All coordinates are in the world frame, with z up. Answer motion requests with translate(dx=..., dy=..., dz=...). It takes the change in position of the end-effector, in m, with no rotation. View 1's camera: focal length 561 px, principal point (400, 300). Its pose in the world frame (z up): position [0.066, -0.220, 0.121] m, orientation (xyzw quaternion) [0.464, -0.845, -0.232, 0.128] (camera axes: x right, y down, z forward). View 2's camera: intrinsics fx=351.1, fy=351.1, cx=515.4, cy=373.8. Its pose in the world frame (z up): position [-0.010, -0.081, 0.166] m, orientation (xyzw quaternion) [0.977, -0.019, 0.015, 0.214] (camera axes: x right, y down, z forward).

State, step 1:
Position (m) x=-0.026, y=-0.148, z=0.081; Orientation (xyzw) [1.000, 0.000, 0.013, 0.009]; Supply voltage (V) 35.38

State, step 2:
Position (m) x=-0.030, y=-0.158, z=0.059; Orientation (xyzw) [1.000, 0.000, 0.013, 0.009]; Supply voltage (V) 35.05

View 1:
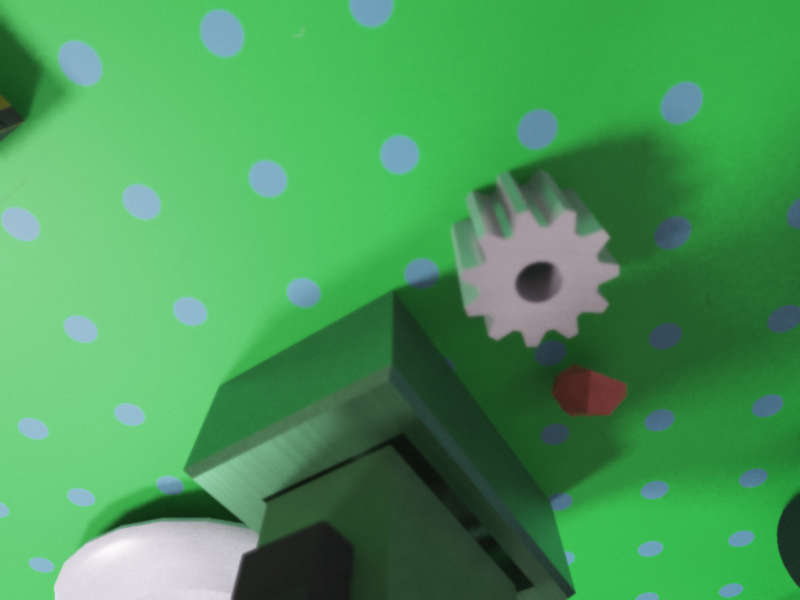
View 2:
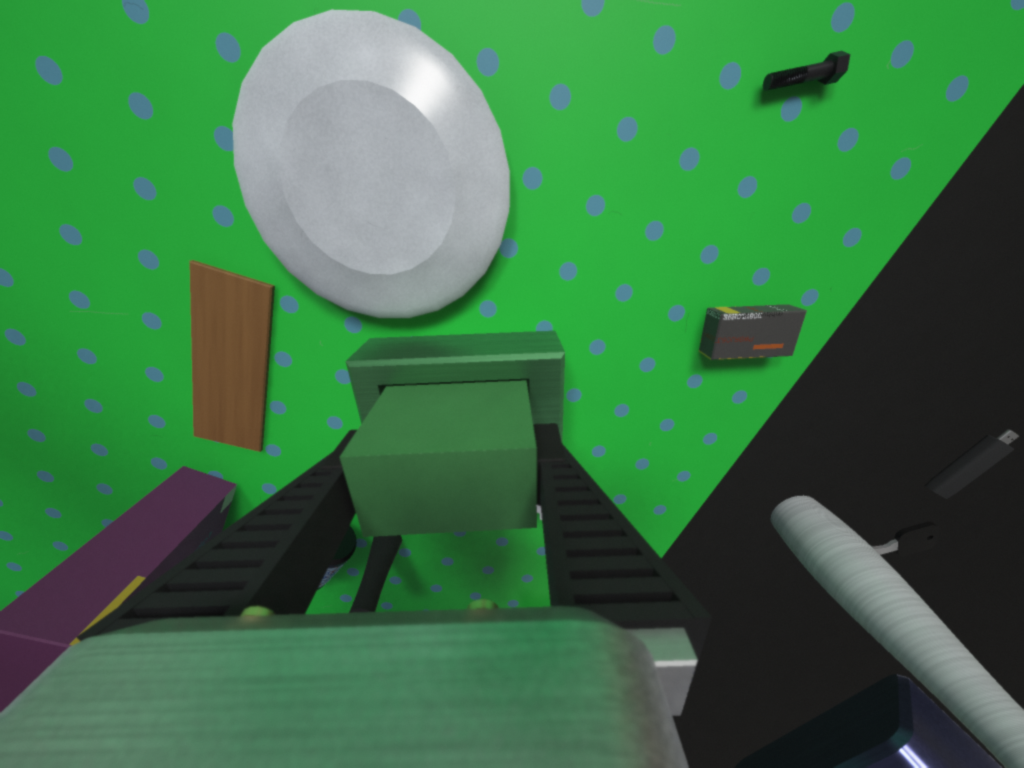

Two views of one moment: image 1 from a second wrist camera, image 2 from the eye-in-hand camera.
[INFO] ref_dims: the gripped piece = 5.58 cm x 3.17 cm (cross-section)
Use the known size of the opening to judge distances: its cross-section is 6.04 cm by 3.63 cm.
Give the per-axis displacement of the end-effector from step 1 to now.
x=-0.004, y=-0.010, z=-0.022
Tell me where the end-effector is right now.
x=-0.030, y=-0.158, z=0.059
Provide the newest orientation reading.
[1.000, 0.000, 0.013, 0.009]
